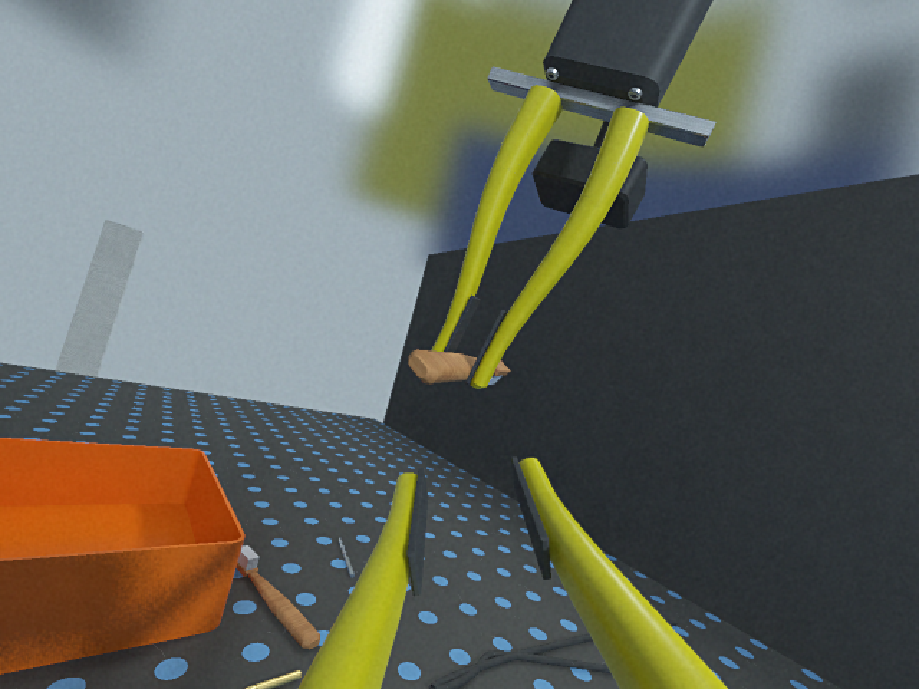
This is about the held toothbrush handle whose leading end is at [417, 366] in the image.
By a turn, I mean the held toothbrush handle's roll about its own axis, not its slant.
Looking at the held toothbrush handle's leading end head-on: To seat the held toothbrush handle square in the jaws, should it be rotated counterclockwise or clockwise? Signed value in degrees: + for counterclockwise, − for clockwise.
+18
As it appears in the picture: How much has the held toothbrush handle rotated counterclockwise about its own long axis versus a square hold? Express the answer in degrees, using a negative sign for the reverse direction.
-18
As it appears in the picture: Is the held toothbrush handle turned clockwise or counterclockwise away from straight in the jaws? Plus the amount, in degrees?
clockwise, 18°
